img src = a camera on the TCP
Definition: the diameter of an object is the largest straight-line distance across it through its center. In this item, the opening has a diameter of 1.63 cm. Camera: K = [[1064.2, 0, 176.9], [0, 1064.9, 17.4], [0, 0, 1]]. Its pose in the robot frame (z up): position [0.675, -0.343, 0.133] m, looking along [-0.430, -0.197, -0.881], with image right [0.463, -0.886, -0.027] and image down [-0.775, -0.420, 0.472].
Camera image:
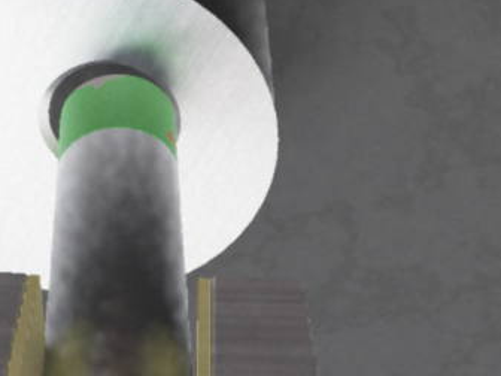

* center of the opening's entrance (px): (109, 121)
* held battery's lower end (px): (118, 118)
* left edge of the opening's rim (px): (47, 113)
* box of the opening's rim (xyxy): [46, 68, 172, 172]
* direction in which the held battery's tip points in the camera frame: [-0.04, -0.55, 0.83]
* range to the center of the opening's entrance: 13.9 cm
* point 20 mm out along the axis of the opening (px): (94, 220)
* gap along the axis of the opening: 3.1 mm
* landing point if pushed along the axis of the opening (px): (119, 104)
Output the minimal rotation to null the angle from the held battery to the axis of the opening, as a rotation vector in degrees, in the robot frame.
[-6, 3, 0]
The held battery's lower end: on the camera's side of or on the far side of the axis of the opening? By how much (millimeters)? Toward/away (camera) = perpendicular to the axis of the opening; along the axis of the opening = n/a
camera's side, 2.8 mm
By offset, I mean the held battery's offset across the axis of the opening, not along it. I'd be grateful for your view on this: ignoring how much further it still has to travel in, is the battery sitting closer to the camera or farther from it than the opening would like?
closer
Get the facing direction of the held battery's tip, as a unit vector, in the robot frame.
[0.05, 0.11, -0.99]
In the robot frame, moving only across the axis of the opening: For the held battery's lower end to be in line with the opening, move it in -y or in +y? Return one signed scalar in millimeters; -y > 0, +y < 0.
0.0
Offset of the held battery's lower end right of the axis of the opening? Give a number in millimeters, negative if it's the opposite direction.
+1.0
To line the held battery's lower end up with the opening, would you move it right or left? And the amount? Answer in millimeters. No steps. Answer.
left, 1.0 mm
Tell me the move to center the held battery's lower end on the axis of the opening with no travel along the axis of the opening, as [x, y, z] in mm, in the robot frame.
[-3.0, 0.0, 0.0]
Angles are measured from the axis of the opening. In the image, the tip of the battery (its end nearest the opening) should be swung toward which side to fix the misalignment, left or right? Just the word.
right
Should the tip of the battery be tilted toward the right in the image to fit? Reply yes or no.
yes
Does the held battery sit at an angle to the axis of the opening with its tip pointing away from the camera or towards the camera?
towards
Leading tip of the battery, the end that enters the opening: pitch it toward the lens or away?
Away
